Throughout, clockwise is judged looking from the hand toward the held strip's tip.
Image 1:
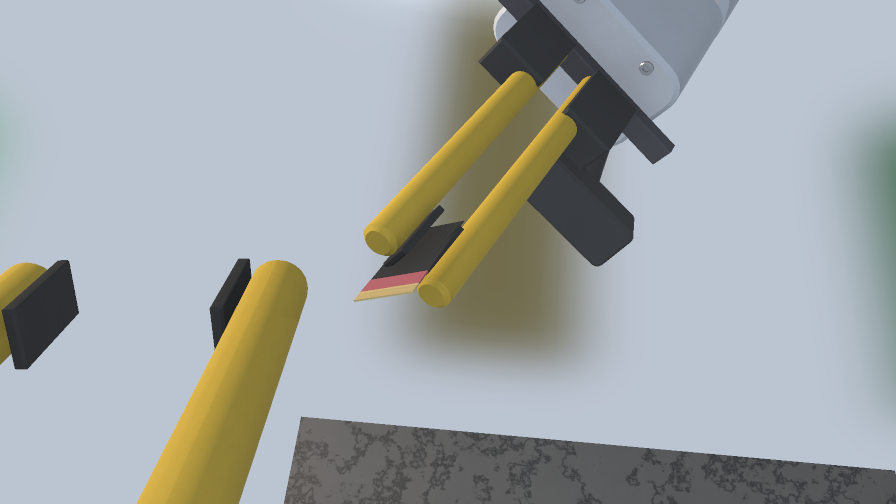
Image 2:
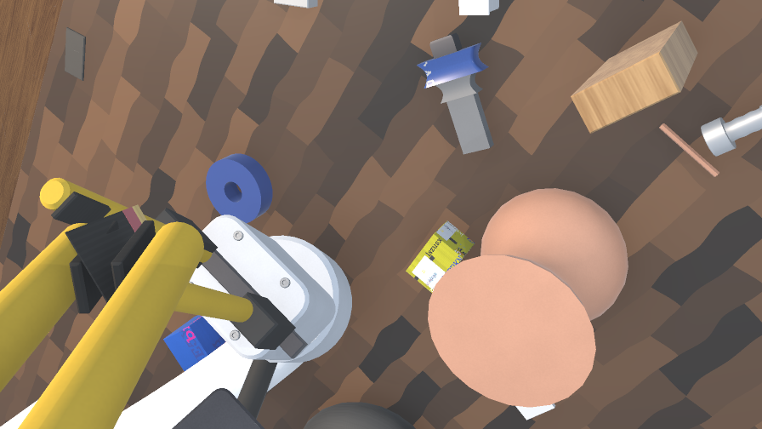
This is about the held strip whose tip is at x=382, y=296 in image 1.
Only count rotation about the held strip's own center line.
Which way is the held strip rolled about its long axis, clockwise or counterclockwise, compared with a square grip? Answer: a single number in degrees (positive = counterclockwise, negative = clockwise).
27
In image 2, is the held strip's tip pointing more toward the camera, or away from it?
away
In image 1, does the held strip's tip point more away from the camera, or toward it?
toward
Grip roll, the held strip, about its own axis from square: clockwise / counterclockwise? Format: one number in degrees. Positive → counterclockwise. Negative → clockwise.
27
